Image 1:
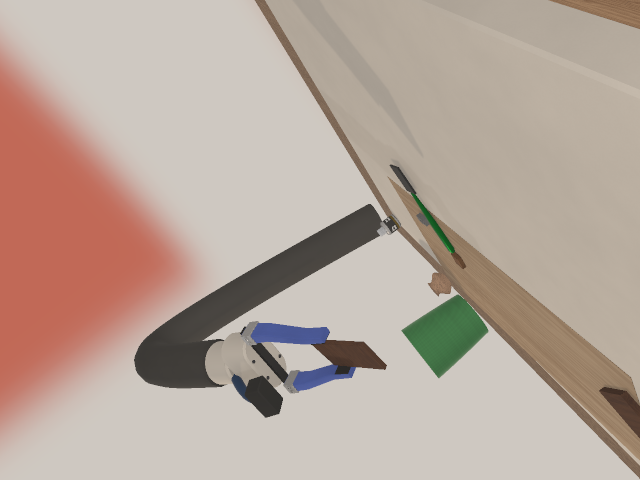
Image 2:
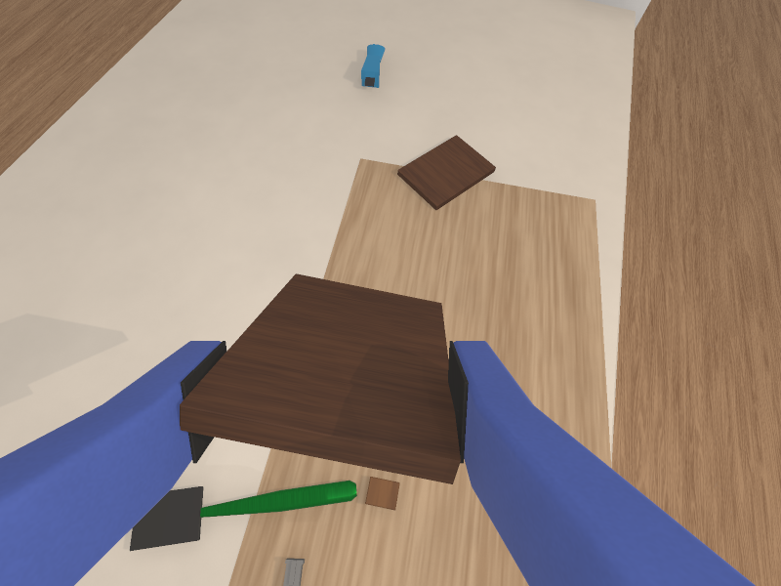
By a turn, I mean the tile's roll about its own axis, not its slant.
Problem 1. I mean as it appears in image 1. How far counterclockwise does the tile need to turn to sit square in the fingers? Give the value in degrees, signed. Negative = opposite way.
-11
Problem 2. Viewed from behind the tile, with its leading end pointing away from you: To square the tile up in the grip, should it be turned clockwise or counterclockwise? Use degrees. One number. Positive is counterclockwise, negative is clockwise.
11
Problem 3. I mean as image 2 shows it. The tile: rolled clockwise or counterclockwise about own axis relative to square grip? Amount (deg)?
clockwise, 11°
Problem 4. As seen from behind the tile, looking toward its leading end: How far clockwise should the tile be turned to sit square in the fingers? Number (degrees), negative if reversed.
-11
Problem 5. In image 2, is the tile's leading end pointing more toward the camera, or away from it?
away
